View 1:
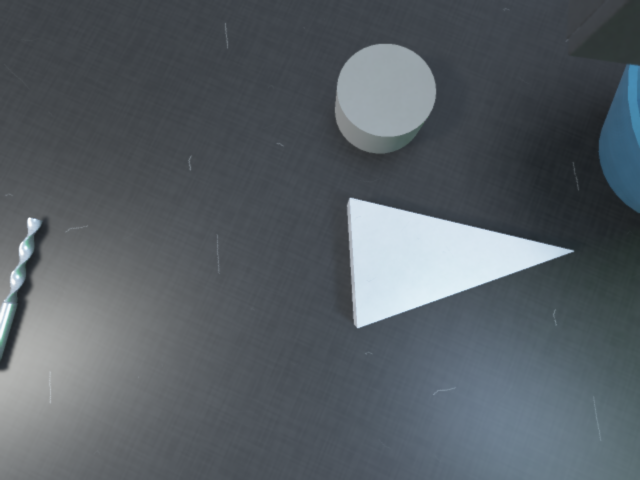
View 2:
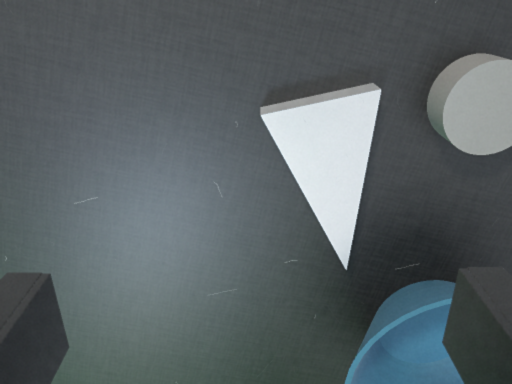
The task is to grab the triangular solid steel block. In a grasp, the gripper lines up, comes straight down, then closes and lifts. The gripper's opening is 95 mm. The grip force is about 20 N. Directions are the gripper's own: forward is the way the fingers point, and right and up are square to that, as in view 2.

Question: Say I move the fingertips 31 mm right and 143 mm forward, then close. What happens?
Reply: It's held firmly, and lifts cleanly.
